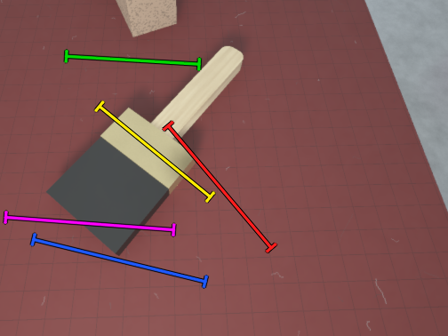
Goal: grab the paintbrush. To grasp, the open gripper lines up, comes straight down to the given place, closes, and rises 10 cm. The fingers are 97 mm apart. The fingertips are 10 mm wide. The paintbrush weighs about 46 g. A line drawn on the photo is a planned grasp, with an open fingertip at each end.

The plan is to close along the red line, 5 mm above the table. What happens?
A finger hits the paintbrush on the way in.
